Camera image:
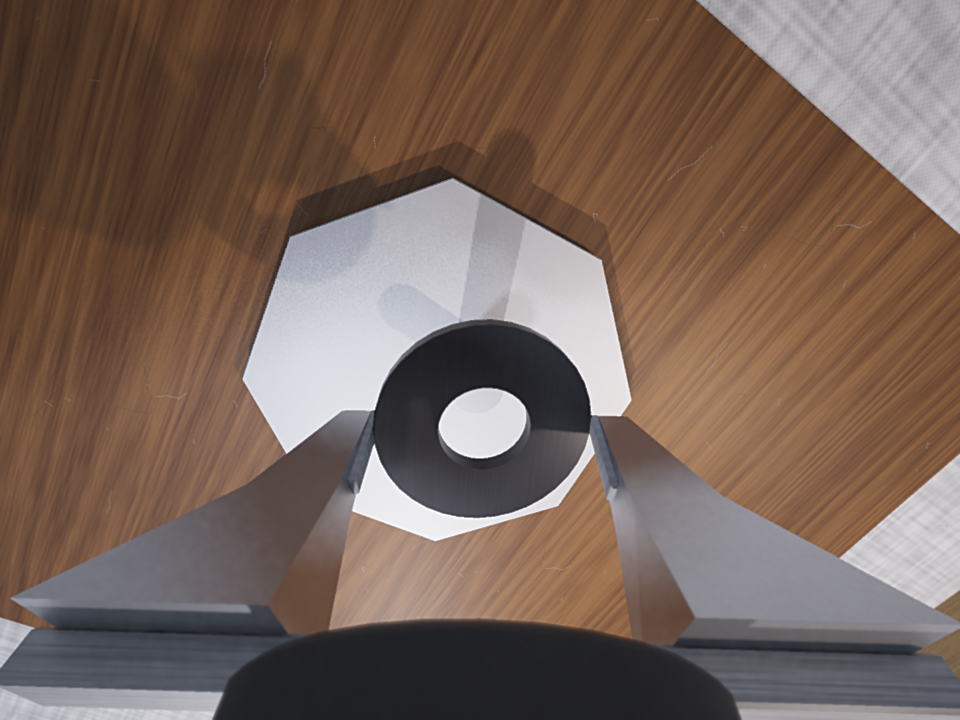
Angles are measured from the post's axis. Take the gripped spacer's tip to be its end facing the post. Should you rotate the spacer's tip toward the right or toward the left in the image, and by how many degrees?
Toward the right, 4°
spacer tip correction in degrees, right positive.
4
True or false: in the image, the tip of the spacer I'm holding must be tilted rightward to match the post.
True
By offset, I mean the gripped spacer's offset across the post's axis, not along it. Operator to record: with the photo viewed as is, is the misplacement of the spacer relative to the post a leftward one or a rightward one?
Rightward
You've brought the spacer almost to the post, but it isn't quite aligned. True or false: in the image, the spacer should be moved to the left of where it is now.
True
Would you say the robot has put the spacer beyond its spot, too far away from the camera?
No
